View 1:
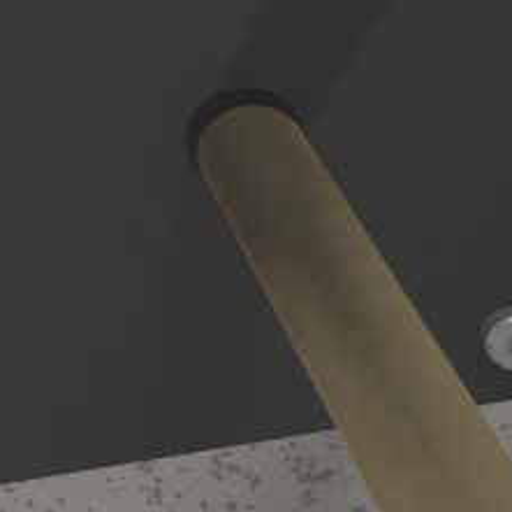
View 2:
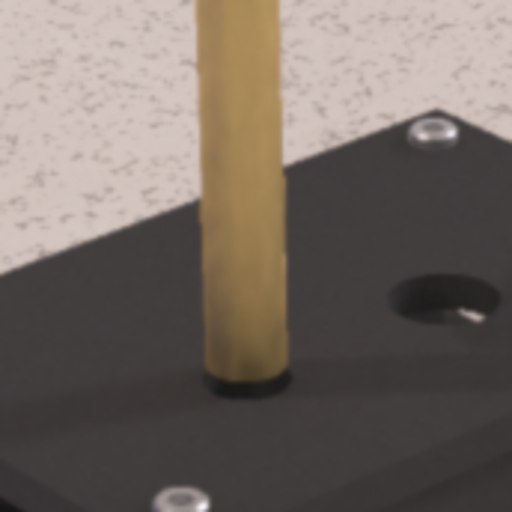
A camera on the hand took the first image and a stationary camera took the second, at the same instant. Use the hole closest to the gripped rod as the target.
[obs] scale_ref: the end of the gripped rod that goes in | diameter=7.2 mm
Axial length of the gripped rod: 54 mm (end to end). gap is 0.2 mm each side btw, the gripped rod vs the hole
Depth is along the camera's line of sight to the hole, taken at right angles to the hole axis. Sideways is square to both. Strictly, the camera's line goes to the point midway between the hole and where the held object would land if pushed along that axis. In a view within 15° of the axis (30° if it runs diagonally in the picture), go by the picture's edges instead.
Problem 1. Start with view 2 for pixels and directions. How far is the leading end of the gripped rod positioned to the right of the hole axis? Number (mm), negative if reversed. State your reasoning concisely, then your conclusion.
Tip at [246, 362], hole at [247, 379]
Gap along the axis ≈ 1.7 mm
Pushed straight in, it lands at [246, 379]
Its miss has a component of 0.4 px to the left
Scale that way ≈ 11.27 px/mm
Offset = 0.4 / 11.27 = 0.0 mm
Answer: 0.0
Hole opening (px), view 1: [243, 137]
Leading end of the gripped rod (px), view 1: [251, 151]
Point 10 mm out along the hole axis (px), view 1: [289, 217]
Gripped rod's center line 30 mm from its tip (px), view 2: [238, 49]
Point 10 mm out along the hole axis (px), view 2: [244, 278]
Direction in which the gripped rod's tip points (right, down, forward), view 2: [0.02, 0.85, 0.52]
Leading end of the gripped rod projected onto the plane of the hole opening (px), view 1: [243, 138]
